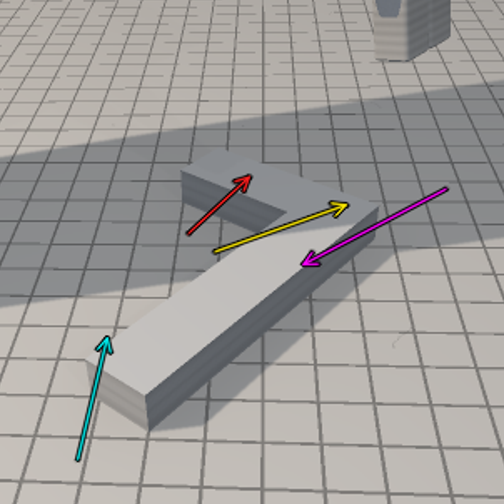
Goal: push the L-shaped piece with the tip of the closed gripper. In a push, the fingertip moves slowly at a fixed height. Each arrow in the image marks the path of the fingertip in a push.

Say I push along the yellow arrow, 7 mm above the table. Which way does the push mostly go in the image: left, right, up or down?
right

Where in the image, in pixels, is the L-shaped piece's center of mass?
(249, 259)

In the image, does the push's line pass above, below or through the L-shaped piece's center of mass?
Above it

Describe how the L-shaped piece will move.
It slides, and turns clockwise by about 15° (seen from above).
